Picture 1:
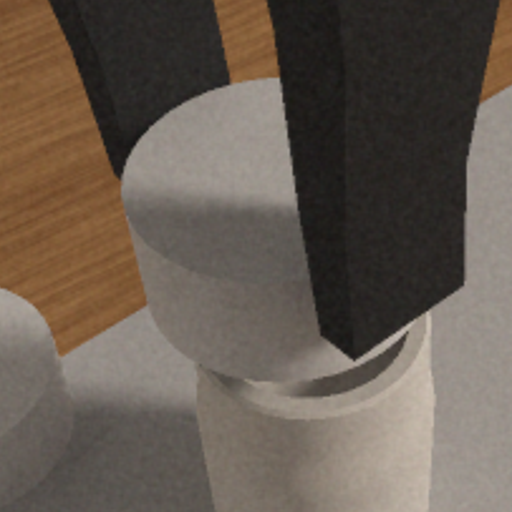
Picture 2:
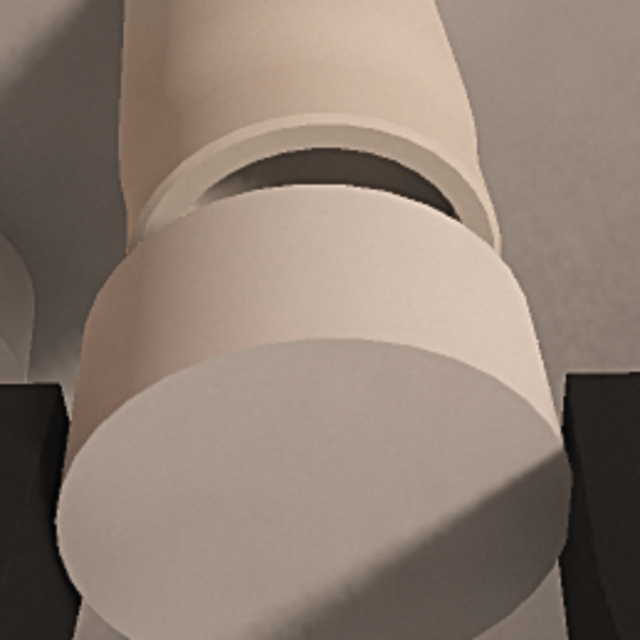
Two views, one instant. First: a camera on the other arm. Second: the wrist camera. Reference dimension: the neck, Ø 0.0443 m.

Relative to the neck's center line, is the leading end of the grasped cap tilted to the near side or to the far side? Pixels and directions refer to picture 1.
Near side

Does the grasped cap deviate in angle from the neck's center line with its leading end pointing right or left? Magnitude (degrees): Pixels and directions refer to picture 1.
1° right

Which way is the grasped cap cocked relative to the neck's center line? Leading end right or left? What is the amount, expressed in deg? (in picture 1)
1° right
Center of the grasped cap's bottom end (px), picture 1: [289, 273]
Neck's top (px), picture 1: [310, 318]
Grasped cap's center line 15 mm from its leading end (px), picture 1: [281, 210]
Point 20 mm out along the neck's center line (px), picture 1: [305, 243]
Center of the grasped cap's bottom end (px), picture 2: [311, 366]
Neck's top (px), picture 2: [318, 276]
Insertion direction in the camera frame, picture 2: [-0.16, -0.61, 0.78]
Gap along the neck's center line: 12.6 mm
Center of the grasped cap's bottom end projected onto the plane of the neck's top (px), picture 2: [302, 295]
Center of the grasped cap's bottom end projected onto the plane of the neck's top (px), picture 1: [292, 319]
